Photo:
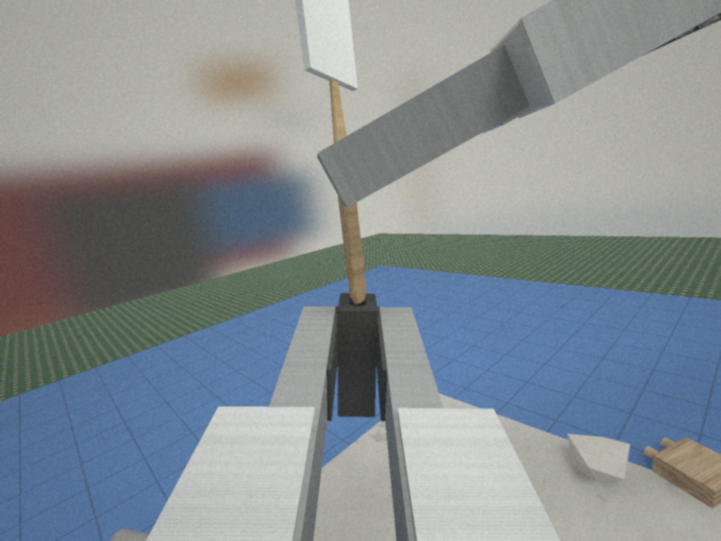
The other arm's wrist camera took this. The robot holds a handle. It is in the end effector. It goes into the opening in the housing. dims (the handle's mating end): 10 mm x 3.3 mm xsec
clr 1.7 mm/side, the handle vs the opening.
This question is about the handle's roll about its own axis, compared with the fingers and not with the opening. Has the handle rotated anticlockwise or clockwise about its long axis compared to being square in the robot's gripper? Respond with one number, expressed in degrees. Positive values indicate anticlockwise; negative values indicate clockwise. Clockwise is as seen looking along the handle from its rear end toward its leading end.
-28
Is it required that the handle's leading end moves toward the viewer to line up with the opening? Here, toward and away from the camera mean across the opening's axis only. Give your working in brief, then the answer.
Leading end at [359, 301], opening at [357, 300]
Gap along the axis ≈ 1.4 mm
Pushed straight in, it lands at [359, 305]
Its miss has a component of 4.3 px toward the viewer
Scale that way ≈ 0.81 px/mm
Offset = 4.3 / 0.81 = 5.3 mm
Answer: no
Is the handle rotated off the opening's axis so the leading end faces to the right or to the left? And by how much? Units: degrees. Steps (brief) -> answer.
Leading end at [359, 301]
50 mm back along its center line: [343, 164]
If it were straight, that would be at [361, 163]
The difference has a component of 17.8 px to the left
At about 2.86 px/mm, that's 17.8 / 2.86 = 6.2 mm
Its rear end leans asin(6.2 / 50) = 7° that way, so its leading end points to the right
Answer: 7° right
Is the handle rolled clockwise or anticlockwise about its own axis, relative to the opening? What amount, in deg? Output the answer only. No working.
28° clockwise
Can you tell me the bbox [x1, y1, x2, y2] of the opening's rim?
[348, 295, 366, 306]
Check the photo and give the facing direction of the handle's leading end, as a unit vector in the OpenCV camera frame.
[0.11, 0.98, 0.18]
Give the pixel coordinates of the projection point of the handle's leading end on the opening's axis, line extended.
[357, 297]
